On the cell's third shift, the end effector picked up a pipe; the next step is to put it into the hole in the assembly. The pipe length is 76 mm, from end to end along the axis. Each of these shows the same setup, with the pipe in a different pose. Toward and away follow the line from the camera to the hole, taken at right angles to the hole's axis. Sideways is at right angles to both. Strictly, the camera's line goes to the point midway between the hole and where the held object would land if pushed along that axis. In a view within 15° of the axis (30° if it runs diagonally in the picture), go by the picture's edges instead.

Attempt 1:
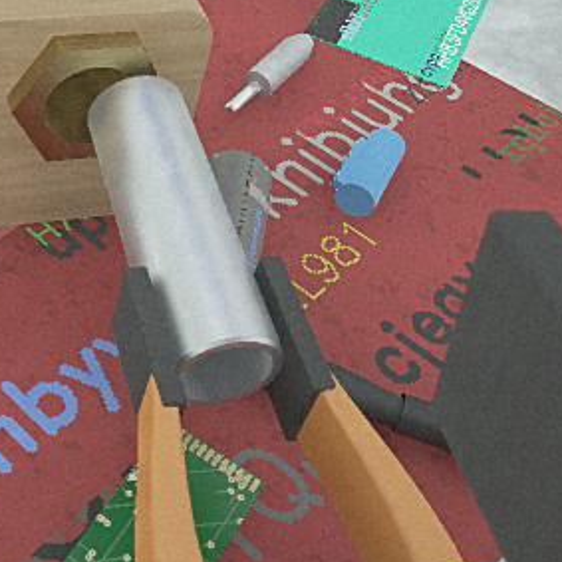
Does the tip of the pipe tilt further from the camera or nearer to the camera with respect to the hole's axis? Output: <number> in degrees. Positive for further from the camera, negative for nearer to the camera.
-2

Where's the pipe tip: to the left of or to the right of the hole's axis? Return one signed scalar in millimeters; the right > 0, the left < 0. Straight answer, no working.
9.5
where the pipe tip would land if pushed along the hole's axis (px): (132, 106)
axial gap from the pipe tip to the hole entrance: 2.6 mm

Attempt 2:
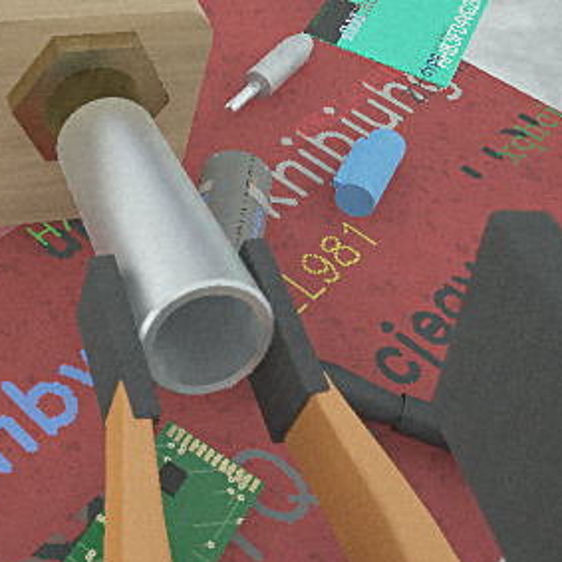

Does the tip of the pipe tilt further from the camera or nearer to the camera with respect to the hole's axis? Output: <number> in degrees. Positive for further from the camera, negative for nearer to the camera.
16

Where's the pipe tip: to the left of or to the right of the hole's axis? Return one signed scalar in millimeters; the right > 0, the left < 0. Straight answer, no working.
0.0
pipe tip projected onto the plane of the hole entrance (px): (92, 106)
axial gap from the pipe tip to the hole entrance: 14.4 mm

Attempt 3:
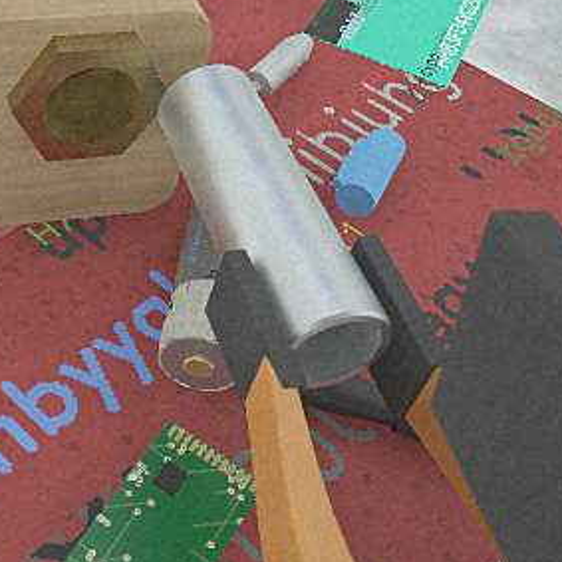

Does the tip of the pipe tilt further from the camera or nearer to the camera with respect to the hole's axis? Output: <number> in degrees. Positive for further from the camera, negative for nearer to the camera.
0

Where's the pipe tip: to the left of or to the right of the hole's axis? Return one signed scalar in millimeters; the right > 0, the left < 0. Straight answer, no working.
26.0
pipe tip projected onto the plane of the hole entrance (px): (197, 89)
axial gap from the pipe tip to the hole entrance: 5.8 mm

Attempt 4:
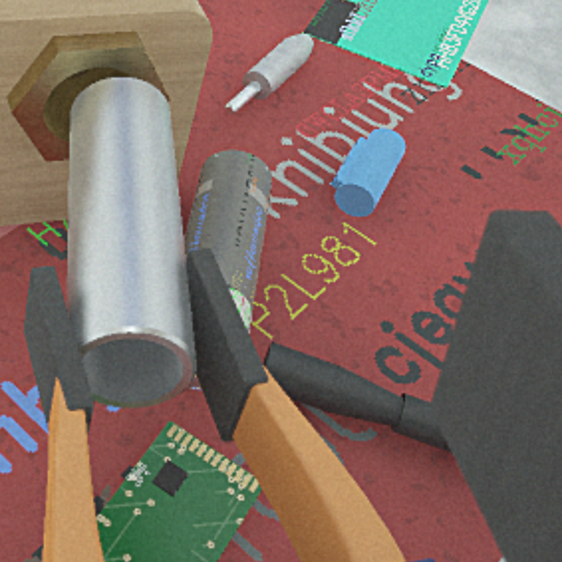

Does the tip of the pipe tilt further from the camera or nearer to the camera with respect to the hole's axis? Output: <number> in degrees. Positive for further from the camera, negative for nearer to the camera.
7

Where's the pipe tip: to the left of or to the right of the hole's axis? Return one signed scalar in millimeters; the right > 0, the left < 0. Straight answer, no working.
5.5
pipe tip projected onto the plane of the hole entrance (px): (113, 100)
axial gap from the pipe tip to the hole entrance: 6.4 mm

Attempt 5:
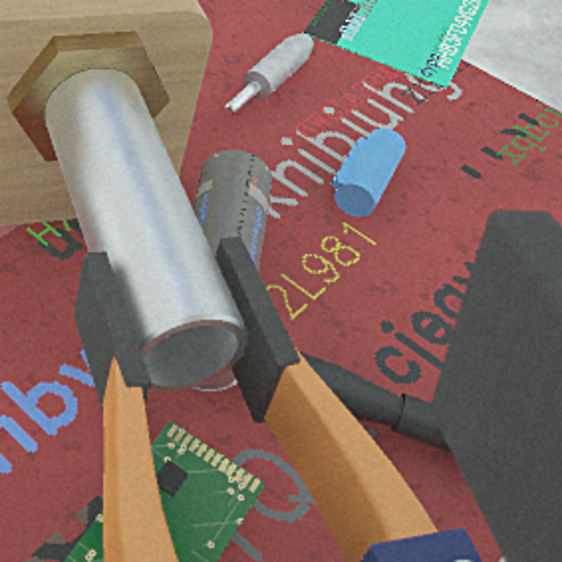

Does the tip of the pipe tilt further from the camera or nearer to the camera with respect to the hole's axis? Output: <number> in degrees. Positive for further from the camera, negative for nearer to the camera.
0

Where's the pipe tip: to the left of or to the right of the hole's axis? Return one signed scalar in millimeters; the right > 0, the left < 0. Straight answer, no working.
0.0
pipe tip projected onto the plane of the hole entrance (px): (92, 106)
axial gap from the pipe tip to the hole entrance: 0.2 mm

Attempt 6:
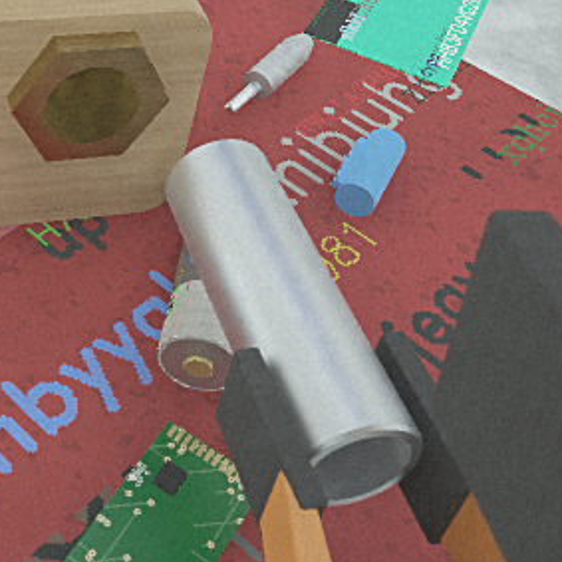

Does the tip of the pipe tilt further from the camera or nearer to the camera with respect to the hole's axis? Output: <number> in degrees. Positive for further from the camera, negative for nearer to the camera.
3

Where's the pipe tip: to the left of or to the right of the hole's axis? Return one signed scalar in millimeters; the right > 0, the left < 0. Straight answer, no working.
20.3
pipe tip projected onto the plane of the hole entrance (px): (175, 97)
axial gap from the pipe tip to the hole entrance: 30.5 mm

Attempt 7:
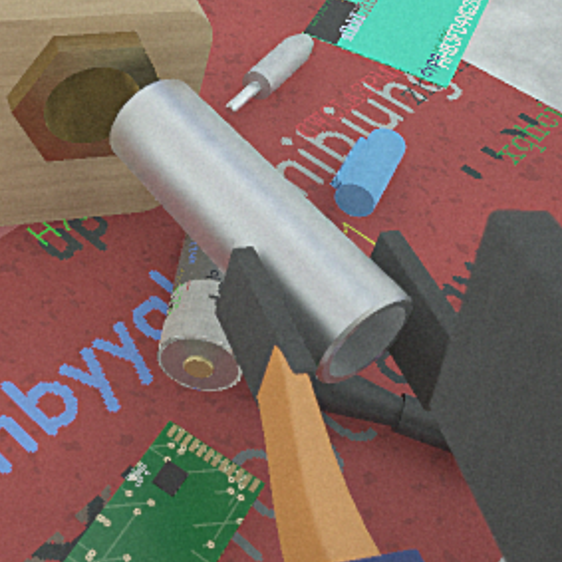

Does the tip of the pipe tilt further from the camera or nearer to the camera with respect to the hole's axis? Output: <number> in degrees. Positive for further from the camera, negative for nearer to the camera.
-7

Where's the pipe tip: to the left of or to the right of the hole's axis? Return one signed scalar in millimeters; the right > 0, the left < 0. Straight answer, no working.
12.4
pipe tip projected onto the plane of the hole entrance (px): (144, 102)
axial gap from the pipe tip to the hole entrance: 6.6 mm

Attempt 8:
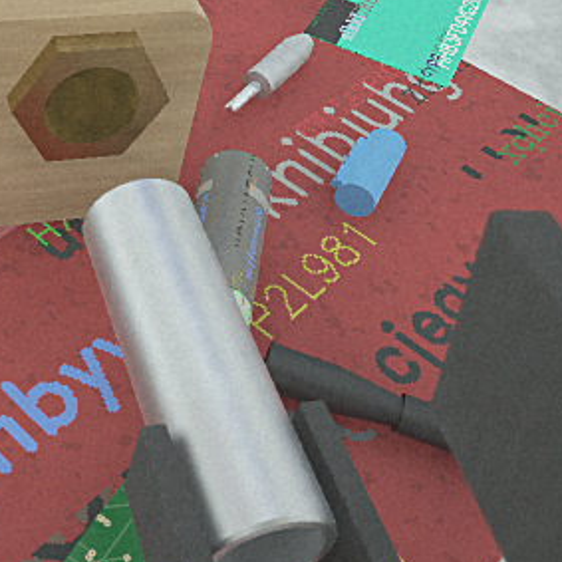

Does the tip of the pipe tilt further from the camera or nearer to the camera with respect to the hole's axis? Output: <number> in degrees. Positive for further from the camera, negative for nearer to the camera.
0
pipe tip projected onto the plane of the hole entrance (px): (89, 97)
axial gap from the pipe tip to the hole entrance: 42.0 mm
